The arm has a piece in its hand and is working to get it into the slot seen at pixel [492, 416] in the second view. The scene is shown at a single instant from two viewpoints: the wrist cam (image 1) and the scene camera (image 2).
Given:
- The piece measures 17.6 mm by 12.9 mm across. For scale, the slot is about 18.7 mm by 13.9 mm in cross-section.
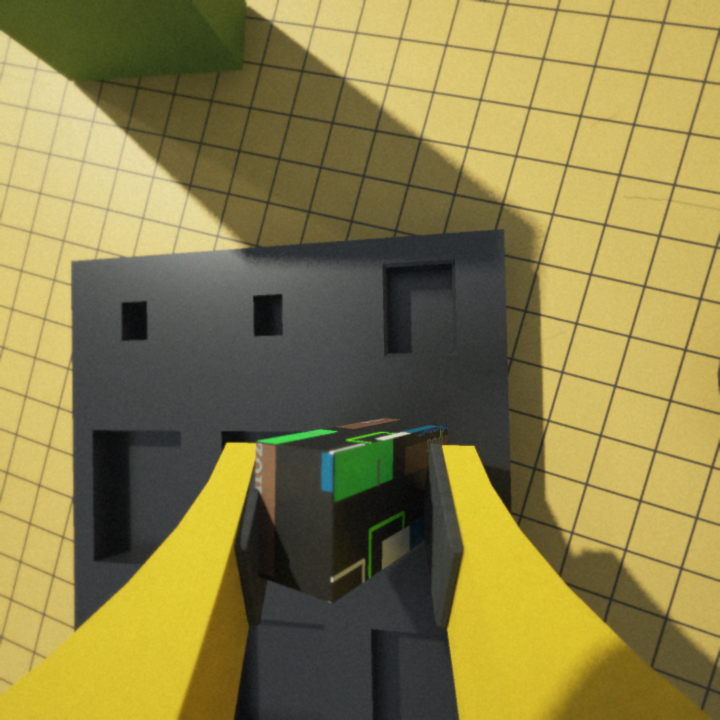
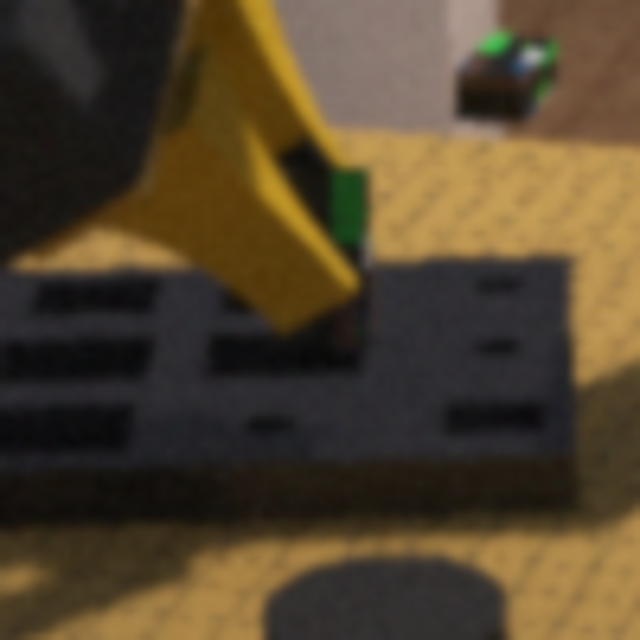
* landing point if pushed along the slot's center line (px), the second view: (329,420)
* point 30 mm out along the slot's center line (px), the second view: (486,267)
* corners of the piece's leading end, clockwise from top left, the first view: (384,418), (448,423), (447,524), (383,511)
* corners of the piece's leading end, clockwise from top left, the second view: (272,352), (281,351), (375,349), (368,350)
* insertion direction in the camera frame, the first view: [0.20, 0.01, 0.98]
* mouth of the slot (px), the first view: (419,308)
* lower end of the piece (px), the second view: (324,350)
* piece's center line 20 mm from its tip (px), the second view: (322,243)
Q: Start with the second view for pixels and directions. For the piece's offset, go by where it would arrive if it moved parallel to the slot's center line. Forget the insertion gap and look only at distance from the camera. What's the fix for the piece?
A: Move it toward the camera.
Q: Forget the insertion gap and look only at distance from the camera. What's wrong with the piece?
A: Too far from the camera.
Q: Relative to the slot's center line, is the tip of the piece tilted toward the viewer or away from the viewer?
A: toward
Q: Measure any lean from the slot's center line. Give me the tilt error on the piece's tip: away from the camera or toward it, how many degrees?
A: Toward the camera, 22°
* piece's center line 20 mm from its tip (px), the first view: (352,493)
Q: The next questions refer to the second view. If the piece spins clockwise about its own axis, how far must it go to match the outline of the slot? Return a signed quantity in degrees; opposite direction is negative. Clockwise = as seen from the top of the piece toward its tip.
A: -2
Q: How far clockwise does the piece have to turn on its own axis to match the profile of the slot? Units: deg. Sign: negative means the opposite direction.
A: -2
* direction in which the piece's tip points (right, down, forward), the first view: [0.55, 0.01, 0.83]
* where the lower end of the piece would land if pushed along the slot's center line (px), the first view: (420,454)
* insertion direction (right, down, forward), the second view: [0.03, 0.92, 0.40]
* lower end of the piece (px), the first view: (414,469)
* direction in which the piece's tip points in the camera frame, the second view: [0.02, 1.00, 0.02]
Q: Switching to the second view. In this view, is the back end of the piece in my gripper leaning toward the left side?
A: No
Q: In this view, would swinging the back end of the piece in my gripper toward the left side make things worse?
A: No
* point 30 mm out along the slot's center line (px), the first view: (403,286)
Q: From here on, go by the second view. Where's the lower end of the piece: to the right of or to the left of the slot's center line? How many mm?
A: left, 30.7 mm
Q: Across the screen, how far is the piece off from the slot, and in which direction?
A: 30.7 mm to the left
